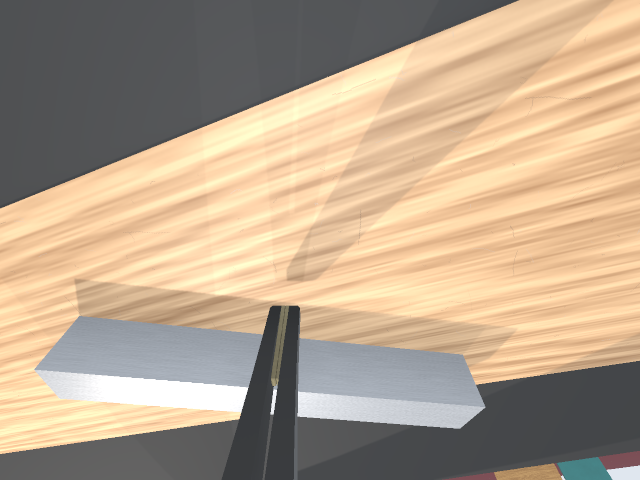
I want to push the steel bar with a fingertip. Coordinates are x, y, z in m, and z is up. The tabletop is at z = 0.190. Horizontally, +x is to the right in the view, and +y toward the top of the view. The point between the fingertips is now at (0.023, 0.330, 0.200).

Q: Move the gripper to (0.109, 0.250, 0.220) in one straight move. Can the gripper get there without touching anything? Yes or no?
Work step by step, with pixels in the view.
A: Path of the gripper's tip: (285, 308) to (439, 424)
Height above the table: 0.010 m to 0.030 m
After 0.061 m, a finger hits the steel bar at (361, 396).
Answer: No

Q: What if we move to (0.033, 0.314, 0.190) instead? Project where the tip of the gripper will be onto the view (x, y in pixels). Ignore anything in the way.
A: (310, 313)

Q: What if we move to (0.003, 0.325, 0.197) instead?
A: (247, 310)

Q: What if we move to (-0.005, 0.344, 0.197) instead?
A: (222, 282)

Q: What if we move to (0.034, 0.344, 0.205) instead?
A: (308, 297)
